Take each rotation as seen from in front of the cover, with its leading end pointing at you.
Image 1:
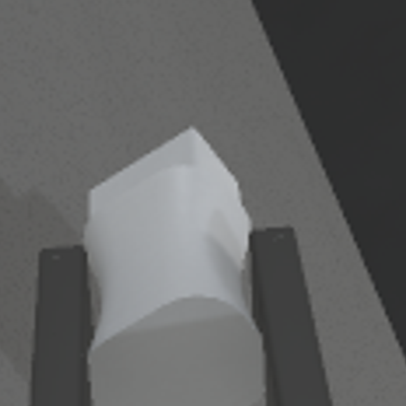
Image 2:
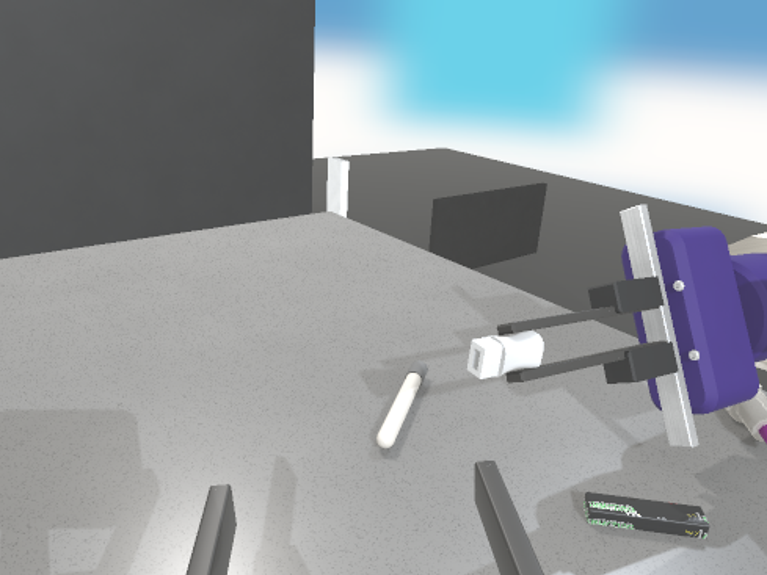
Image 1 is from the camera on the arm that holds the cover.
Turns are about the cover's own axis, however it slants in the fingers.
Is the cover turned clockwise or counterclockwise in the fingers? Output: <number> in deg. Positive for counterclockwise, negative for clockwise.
-30
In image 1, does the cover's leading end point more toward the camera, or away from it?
away
